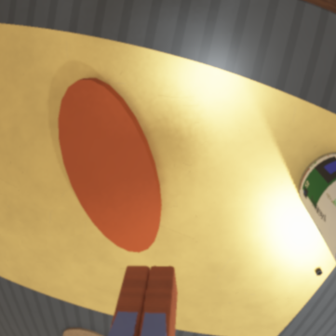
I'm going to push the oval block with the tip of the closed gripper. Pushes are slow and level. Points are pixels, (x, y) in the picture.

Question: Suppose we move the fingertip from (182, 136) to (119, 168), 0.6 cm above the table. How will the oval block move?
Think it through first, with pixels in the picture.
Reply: In the picture, it goes mostly left.
The center of mass is at (111, 174).
The push's line passes through the center of mass.
Pushing left, through the center of mass, slides it with almost no turn.
Answer: It slides along with almost no turn.
